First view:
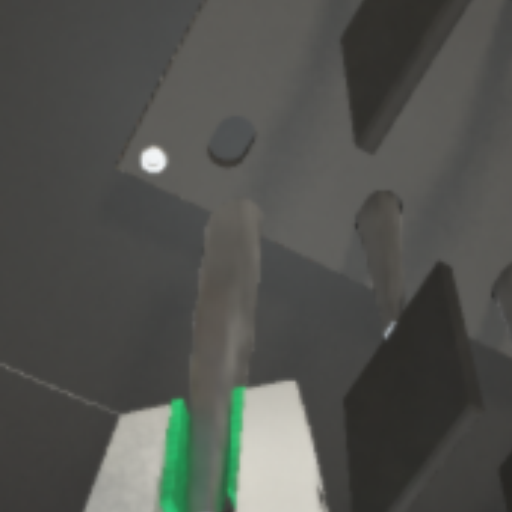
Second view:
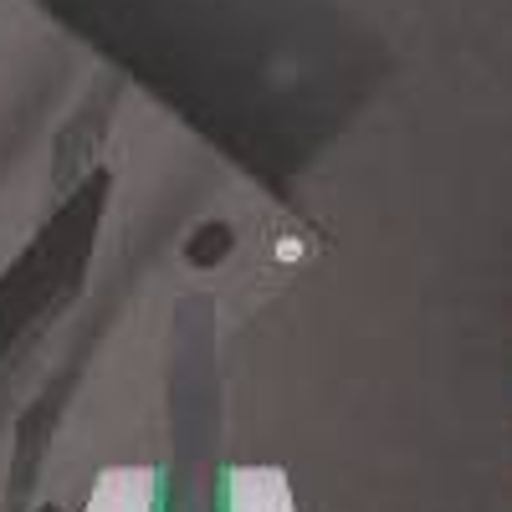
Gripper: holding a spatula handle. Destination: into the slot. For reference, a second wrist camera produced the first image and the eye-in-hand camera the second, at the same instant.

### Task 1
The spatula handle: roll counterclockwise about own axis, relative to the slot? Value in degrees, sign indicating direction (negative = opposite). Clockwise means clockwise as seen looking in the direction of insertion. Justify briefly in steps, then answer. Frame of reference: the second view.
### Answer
Across its leading end, its midline runs from (180, 306) to (213, 299)
Matched to the slot, that would run from (185, 314) to (208, 291)
So it's rolled about 36° clockwise
Final answer: -36
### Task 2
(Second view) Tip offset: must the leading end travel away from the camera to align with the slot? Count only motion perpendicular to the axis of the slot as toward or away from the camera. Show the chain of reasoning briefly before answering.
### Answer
The second view: leading end at (196, 302), slot at (209, 244)
The first view: leading end at (235, 209), slot at (231, 142)
Let g be the gap along the axis, d the offset away from the second view's camera, and s the offset to the right in the second view
s ≈ -1.4 mm
In the second view it looks 10.1 mm out along the axis: 0.42 g + 0.91 d + 0.01 s = 10.1
In the first view it looks 11.1 mm out along the axis: 0.4 g - 0.89 d + 0.21 s = 11.1
Solving: g = 26.3 mm, d = -1.0 mm
Final answer: yes
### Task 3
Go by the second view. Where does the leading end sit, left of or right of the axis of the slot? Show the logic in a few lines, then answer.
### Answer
Leading end at (196, 302), slot at (209, 244)
Gap along the axis ≈ 26.1 mm
Pushed straight in, it lands at (202, 238)
Its miss has a component of 7.7 px left
Scale that way ≈ 5.34 px/mm
Offset = 7.7 / 5.34 = 1.4 mm
Final answer: left
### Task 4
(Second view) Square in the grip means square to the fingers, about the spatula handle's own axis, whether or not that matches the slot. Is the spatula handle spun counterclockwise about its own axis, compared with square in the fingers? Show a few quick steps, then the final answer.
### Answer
Across its leading end, its midline runs from (180, 306) to (213, 299)
Square in the fingers, that would run from (180, 303) to (213, 302)
So it's rolled about 12° counterclockwise
Final answer: yes
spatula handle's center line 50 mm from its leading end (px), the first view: (217, 387)
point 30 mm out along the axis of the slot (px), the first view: (225, 215)
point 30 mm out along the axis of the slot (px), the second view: (204, 319)
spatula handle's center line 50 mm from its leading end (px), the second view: (193, 463)
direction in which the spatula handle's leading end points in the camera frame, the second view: [-0.03, -0.54, 0.84]
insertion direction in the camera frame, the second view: [0.00, -0.57, 0.82]
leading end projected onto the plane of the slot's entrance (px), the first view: (239, 146)
